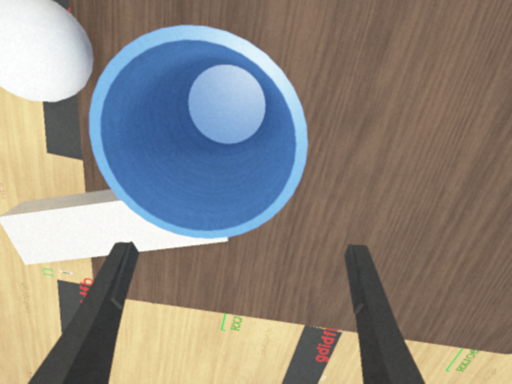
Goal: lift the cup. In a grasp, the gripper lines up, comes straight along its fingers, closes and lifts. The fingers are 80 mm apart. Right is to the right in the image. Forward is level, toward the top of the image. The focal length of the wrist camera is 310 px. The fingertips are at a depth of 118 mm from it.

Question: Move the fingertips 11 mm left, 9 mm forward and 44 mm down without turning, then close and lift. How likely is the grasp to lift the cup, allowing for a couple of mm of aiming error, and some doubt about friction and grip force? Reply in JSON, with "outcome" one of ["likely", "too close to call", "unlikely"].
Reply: {"outcome": "unlikely"}
